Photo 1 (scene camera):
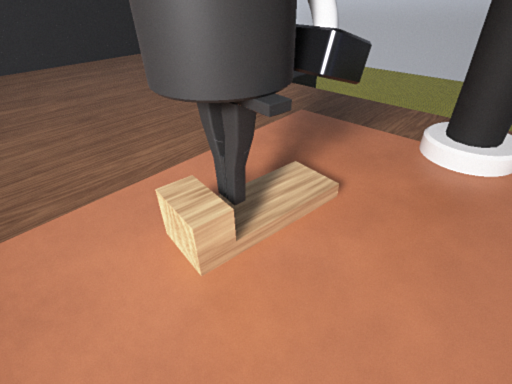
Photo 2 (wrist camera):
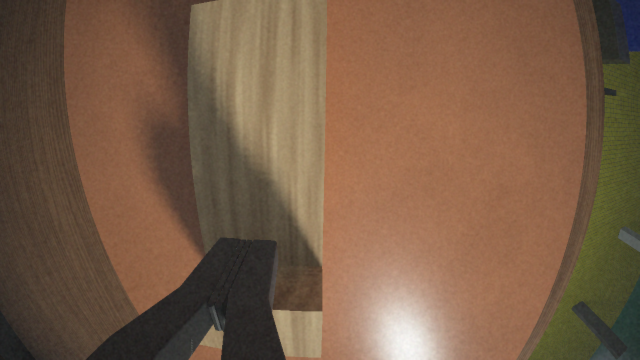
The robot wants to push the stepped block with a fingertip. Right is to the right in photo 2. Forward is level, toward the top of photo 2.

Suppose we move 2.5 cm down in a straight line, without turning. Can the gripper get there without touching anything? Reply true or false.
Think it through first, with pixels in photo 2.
Path of the gripper's tip: (248, 251) to (262, 221)
Height above the table: 2.8 cm to 0.4 cm
After 1.6 cm, a finger hits the stepped block at (260, 221).
Answer: false
